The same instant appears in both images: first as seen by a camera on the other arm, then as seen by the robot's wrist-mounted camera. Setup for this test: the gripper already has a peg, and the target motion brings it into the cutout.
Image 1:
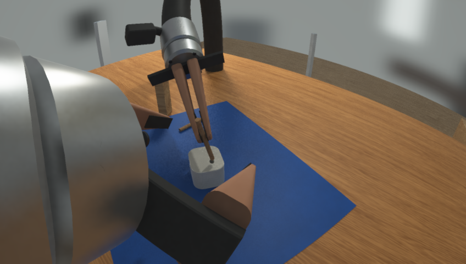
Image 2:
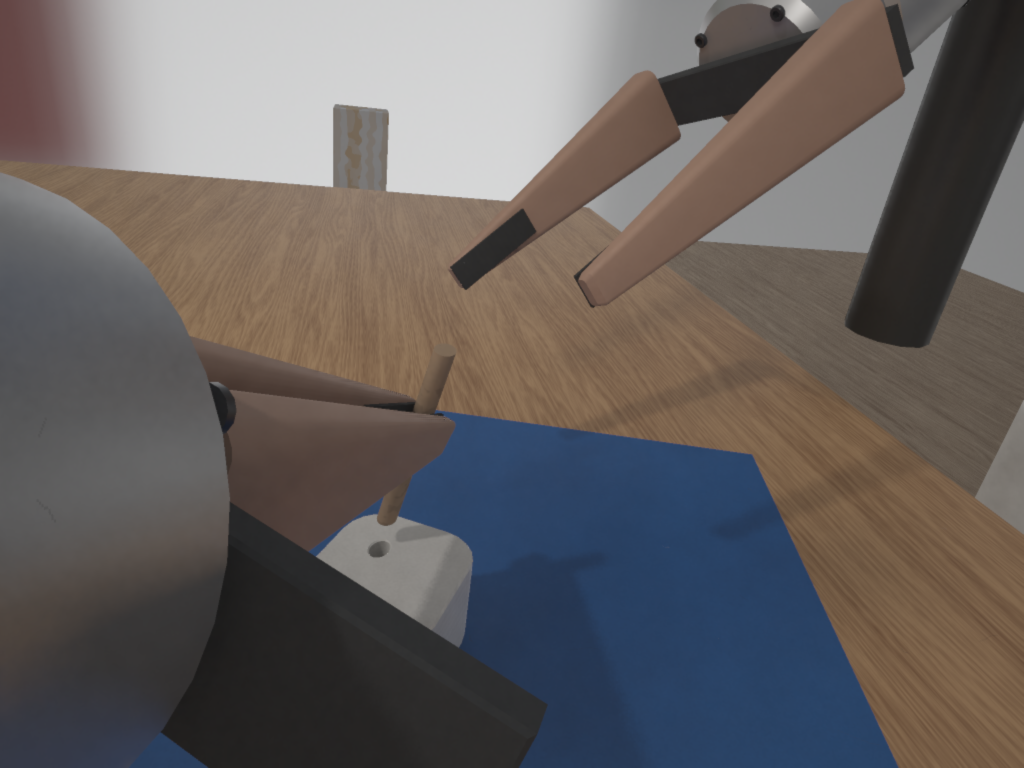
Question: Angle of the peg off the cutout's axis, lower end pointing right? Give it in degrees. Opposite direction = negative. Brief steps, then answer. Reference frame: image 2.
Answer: Lower end at x=387, y=517
50 mm back along its center line: x=437, y=373
If it were straight, that would be at x=393, y=358
The difference has a component of 43.3 px right
At about 3.99 px/mm, that's 43.3 / 3.99 = 10.9 mm
Its back end leans asin(10.9 / 50) = 13° that way, so its lower end points left
Answer: -13
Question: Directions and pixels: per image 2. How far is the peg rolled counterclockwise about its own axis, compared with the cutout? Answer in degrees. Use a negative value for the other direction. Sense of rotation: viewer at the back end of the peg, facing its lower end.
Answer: -4
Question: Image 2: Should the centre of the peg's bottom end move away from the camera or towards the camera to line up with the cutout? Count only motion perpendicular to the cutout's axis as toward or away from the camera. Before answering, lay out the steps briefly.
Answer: Image 2: lower end at x=387, y=517, cutout at x=379, y=548
Image 1: lower end at x=212, y=158, cutout at x=211, y=161
Let g be the gap along the axis, d the offset away from image 2's camera, and s the offset to the right in image 2
s ≈ 1.7 mm
In image 2 it looks 8.5 mm out along the axis: 0.77 g + 0.64 d = 8.5
In image 1 it looks 3.4 mm out along the axis: 0.75 g - 0.53 d - 0.4 s = 3.4
Solving: g = 8.0 mm, d = 3.6 mm
Answer: Towards
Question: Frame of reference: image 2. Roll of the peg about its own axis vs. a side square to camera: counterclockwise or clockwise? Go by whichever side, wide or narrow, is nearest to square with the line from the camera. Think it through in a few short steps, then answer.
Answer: Across its lower end, its midline runs from x=379, y=513 to x=394, y=522
Square to the camera, that would run from x=378, y=515 to x=395, y=520
So it's rolled about 20° clockwise
Answer: Clockwise
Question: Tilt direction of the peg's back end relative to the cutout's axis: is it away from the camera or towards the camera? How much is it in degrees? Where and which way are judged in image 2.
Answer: Towards, 6°
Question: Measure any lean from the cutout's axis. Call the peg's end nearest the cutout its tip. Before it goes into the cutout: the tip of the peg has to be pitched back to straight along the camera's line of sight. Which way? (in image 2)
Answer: Toward the lens
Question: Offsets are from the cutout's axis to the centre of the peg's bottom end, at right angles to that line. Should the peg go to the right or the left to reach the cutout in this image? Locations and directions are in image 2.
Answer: The left
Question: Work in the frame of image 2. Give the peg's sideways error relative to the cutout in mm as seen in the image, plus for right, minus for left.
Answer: +1.7 mm
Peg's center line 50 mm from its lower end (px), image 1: x=199, y=125
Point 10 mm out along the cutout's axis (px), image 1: x=211, y=154
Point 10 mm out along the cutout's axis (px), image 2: x=380, y=519
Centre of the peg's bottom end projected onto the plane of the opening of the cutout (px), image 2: x=386, y=540
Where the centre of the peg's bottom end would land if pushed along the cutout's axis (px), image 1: x=212, y=163
